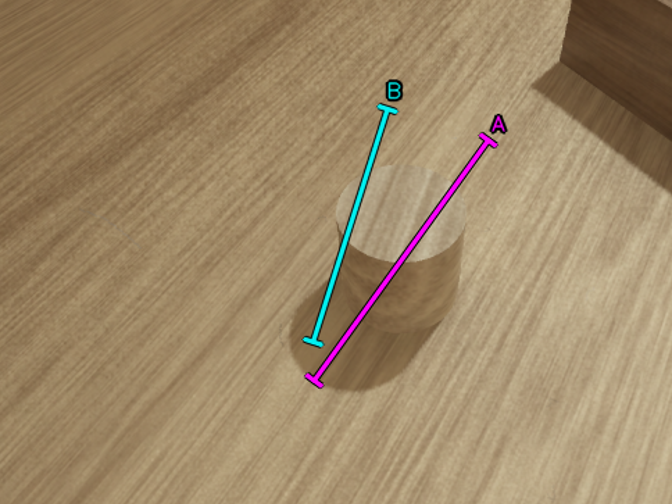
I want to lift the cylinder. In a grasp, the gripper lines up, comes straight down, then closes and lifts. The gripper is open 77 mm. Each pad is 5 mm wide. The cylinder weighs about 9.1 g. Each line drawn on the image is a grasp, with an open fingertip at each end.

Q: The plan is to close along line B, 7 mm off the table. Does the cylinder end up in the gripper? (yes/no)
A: no
